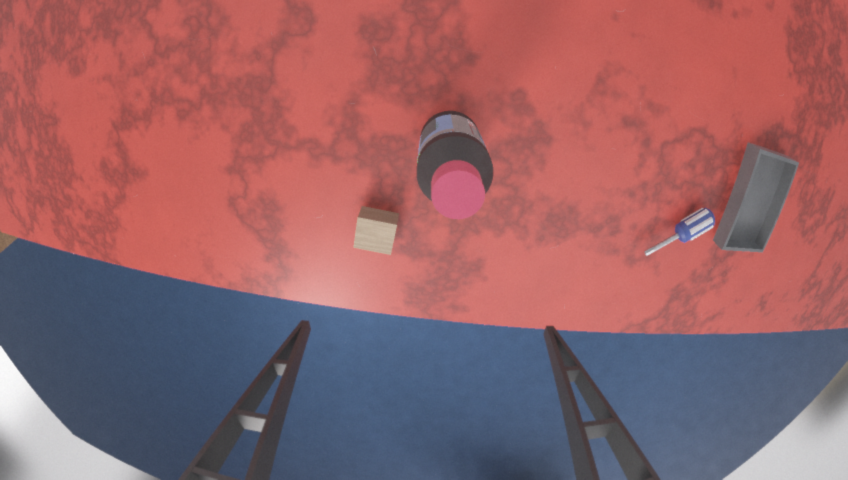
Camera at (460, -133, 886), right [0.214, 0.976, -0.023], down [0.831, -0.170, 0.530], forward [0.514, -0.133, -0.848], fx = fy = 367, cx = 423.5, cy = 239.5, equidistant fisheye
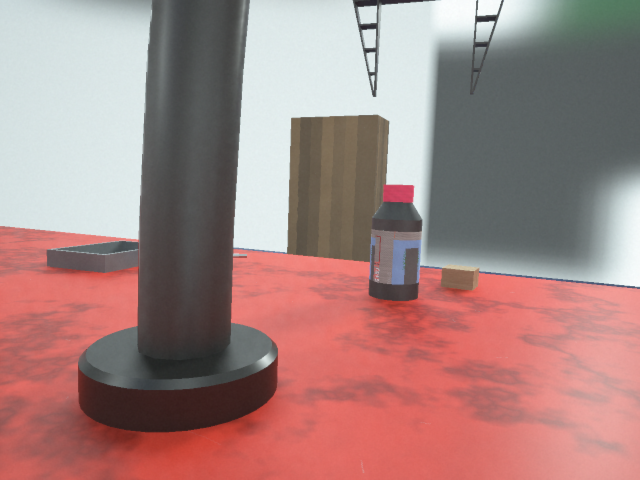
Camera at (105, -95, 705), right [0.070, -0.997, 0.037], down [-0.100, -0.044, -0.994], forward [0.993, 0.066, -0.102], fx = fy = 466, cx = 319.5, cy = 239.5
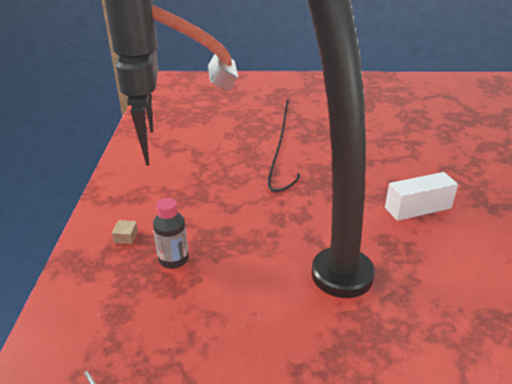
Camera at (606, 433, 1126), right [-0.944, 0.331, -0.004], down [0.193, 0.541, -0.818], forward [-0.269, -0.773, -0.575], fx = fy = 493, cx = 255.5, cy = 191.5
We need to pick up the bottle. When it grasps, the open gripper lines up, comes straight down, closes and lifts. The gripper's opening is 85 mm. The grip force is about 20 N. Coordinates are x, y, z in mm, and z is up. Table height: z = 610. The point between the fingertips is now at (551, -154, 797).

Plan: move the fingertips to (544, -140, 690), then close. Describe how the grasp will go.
It's held firmly, and lifts cleanly.
